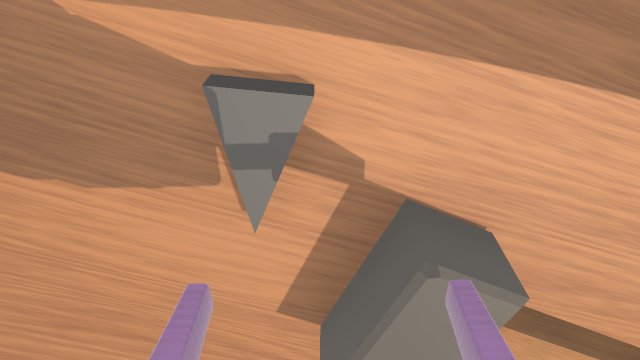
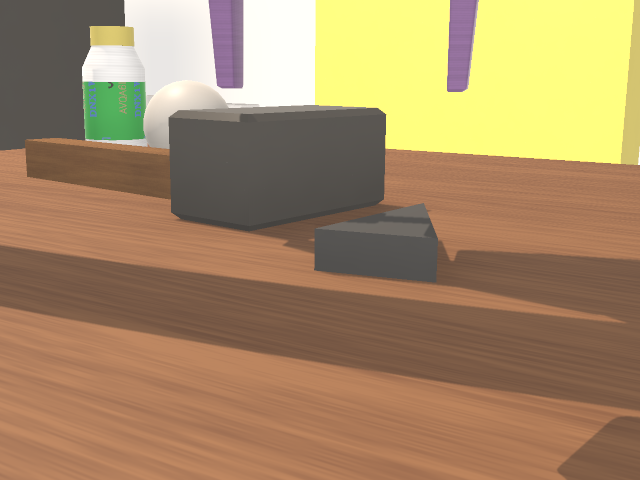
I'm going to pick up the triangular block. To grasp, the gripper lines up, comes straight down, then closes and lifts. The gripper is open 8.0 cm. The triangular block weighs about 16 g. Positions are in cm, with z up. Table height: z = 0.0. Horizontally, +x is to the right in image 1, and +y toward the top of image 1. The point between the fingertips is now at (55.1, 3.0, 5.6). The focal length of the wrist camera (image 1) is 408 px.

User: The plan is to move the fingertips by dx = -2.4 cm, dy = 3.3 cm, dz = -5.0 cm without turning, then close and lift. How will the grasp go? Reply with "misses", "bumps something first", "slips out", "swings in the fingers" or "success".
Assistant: success

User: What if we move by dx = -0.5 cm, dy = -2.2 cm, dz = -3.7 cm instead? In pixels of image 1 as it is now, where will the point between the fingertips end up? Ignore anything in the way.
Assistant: (315, 265)

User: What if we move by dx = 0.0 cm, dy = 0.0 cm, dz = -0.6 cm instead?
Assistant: (328, 279)
